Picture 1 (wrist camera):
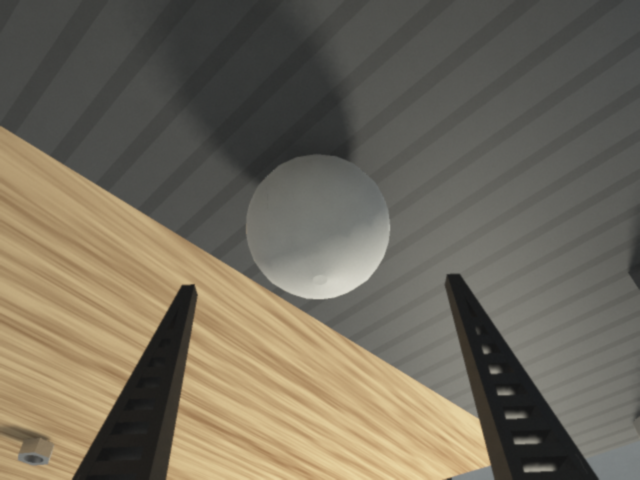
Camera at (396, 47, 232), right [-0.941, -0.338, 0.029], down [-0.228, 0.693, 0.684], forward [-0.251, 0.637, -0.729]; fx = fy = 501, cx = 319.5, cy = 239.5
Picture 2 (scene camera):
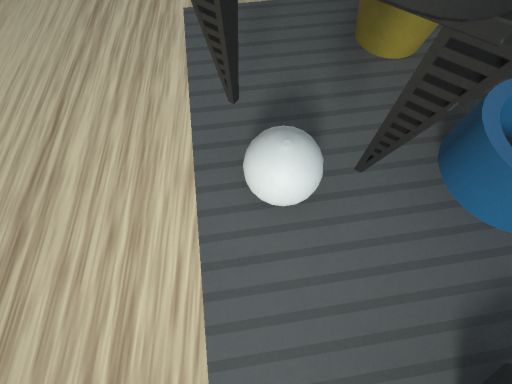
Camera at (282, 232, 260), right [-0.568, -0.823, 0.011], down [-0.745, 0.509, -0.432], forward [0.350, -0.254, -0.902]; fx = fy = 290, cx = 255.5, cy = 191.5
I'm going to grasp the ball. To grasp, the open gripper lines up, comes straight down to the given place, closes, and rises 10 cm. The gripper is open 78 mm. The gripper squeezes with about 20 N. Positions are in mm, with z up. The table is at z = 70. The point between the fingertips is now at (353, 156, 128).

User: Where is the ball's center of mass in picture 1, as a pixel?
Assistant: (317, 226)
